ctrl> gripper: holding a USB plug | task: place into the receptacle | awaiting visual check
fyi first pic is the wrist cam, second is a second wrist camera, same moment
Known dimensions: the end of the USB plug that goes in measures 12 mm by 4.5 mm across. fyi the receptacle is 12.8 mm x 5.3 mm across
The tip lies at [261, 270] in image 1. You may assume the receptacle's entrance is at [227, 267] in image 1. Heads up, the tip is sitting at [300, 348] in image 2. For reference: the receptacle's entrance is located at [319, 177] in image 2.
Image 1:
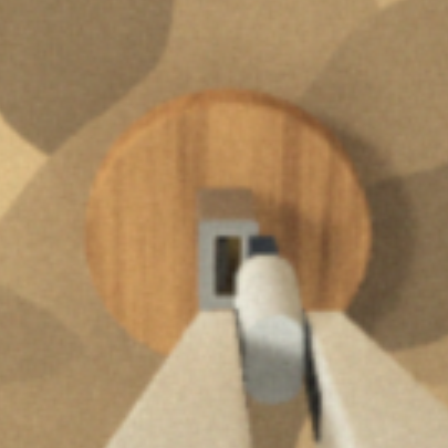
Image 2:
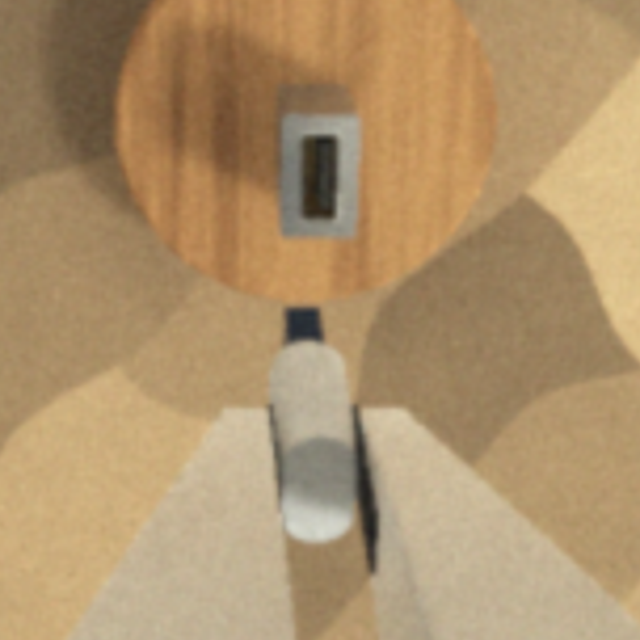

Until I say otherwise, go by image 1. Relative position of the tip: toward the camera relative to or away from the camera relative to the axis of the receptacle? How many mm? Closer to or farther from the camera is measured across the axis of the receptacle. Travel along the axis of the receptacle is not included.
12.4 mm toward

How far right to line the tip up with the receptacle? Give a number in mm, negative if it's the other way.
-5.7

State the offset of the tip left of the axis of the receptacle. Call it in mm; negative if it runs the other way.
-5.7
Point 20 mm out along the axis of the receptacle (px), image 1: [231, 314]
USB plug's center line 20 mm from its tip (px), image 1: [268, 320]
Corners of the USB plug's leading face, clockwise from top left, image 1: [247, 235], [276, 235], [273, 304], [246, 304]
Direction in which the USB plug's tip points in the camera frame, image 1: [0.00, -0.35, 0.94]
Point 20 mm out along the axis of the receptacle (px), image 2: [330, 225]
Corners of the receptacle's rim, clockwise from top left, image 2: [302, 134], [339, 134], [336, 220], [300, 219]
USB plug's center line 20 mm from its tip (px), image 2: [310, 428]
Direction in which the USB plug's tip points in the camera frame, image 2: [0.00, -0.45, 0.89]
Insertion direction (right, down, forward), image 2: [0.00, -0.40, 0.92]
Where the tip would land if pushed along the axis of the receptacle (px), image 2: [288, 262]
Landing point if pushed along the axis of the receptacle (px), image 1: [251, 202]
